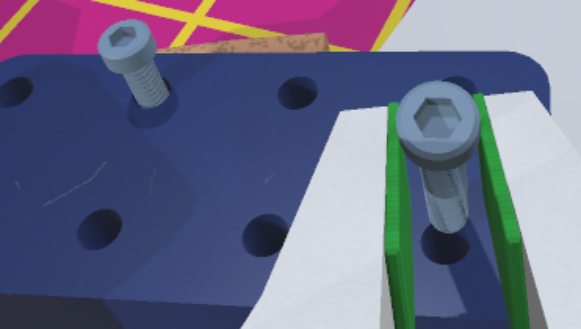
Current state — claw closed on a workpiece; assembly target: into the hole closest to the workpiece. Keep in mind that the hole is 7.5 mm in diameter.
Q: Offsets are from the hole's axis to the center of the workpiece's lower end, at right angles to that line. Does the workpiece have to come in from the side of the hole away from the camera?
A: Yes

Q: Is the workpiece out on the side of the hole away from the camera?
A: Yes

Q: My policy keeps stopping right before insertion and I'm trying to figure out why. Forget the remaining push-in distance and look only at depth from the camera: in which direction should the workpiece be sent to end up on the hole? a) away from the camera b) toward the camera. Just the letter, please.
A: b

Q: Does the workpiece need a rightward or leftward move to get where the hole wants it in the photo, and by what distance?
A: Leftward, 1.2 mm

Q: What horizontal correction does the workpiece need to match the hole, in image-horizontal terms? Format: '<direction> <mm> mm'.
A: left 1.2 mm

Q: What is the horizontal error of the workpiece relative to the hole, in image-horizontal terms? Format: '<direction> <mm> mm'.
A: right 1.2 mm

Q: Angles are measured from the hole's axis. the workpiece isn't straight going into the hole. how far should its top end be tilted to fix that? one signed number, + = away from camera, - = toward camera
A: +17°

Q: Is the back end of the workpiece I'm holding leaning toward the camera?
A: Yes.

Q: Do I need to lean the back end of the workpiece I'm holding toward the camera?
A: No.
